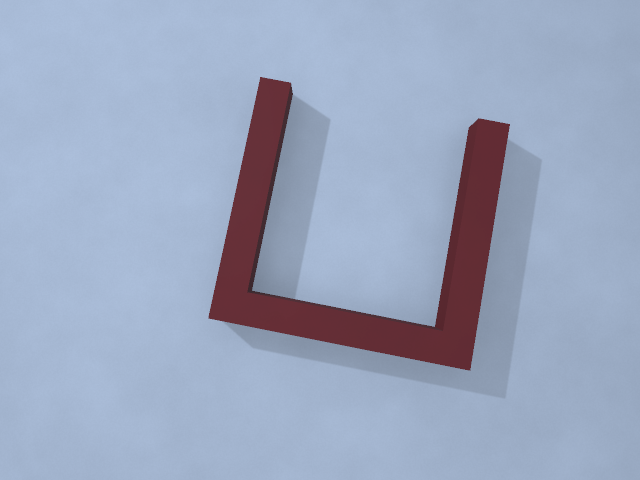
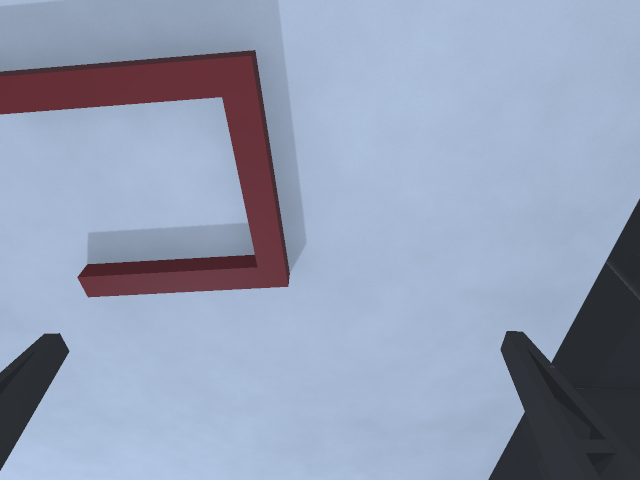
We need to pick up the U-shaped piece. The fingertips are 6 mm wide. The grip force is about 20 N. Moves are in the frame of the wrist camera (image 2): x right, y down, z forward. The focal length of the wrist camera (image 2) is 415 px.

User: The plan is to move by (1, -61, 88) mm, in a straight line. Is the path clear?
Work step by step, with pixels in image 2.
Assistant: Path of the gripper's tip: (281, 341) to (303, 147)
Height above the table: 142 mm to 35 mm
Nothing is in the way.
Answer: Yes
